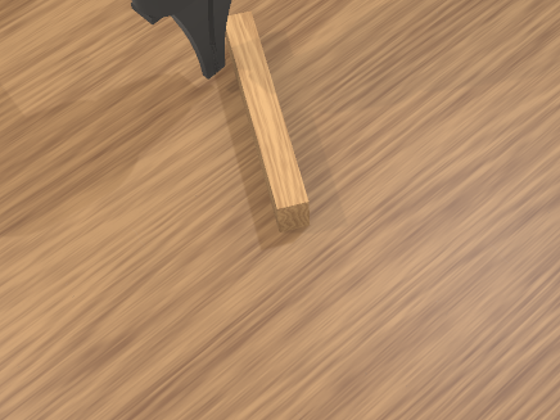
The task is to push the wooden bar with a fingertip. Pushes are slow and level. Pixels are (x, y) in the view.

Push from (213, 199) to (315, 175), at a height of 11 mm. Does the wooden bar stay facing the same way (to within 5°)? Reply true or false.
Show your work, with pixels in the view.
In the view, it goes mostly right.
The center of mass is at (264, 117). Projected to the push's height, it's at (265, 121).
The push's line passes below the center of mass.
Pushing right, below the center of mass, turns it counterclockwise.
Answer: false
